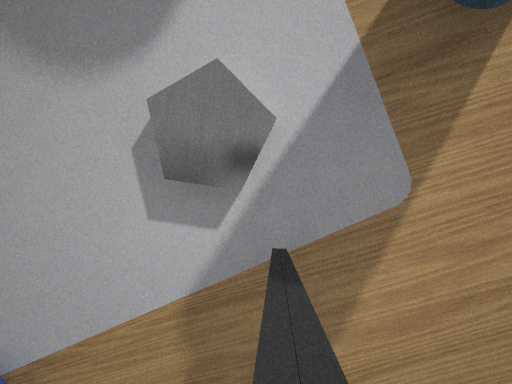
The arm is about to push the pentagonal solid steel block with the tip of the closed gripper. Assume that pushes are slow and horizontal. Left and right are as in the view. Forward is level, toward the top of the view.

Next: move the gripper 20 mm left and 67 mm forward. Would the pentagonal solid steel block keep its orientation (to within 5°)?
No

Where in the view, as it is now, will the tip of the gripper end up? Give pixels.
[239, 131]

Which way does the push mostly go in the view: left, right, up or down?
up

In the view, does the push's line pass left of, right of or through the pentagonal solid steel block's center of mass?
Right of it

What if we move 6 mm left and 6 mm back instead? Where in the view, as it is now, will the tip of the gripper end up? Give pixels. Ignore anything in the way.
[266, 268]

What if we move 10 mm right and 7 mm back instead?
[296, 271]

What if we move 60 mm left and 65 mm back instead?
[174, 362]
